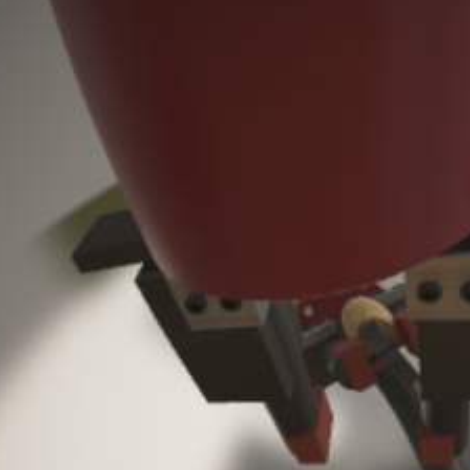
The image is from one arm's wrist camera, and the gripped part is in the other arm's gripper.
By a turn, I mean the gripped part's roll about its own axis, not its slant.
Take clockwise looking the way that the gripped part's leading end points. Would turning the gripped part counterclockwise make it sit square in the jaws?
yes
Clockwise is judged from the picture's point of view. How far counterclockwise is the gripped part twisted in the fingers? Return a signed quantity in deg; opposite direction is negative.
16
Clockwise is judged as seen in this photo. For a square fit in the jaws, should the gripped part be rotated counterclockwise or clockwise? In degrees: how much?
16° clockwise
